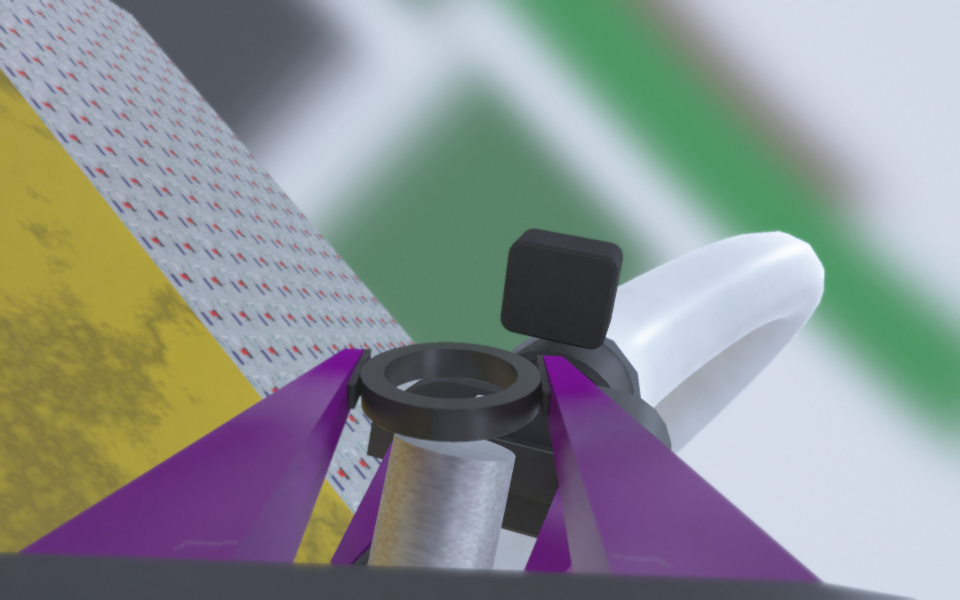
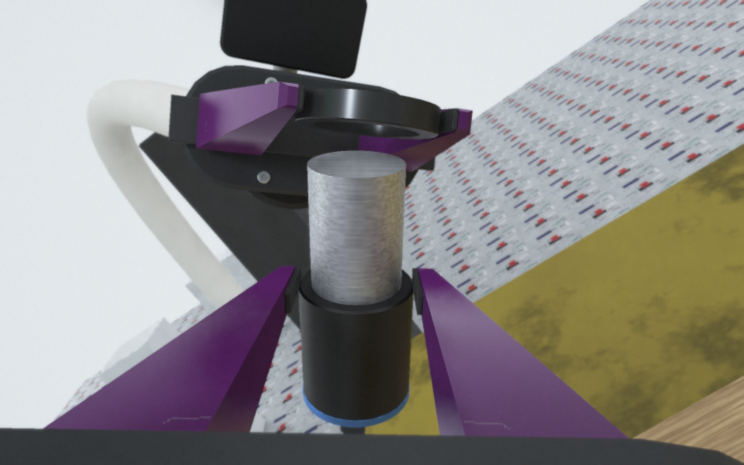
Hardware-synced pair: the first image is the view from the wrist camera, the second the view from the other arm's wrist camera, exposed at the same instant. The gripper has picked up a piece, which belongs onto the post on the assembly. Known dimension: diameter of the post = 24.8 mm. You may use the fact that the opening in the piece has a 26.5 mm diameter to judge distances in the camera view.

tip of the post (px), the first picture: (455, 443)
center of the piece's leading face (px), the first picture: (450, 401)
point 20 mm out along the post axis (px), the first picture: (475, 346)
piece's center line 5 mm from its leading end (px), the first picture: (451, 378)
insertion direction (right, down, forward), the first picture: [-0.20, 0.98, -0.02]
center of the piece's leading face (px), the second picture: (366, 129)
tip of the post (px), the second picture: (356, 163)
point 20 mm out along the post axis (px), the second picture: (356, 81)
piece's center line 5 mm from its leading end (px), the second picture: (368, 109)
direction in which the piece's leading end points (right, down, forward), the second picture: [-0.10, 0.99, 0.08]
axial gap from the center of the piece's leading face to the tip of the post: 8.2 mm
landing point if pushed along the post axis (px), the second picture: (366, 161)
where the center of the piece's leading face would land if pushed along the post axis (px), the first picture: (442, 441)
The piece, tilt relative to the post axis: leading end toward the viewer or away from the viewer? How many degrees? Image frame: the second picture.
18° toward
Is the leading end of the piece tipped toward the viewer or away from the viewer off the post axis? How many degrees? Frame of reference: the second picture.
18° toward
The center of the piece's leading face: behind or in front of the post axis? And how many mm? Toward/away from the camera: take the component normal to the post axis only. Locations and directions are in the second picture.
1.5 mm behind
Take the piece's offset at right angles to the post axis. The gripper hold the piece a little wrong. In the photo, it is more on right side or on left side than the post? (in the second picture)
Right side
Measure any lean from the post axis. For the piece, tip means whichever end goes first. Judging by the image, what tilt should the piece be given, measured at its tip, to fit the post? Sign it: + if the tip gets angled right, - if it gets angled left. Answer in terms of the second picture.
5°
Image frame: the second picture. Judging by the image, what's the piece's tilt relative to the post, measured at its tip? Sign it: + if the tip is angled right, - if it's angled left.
-5°
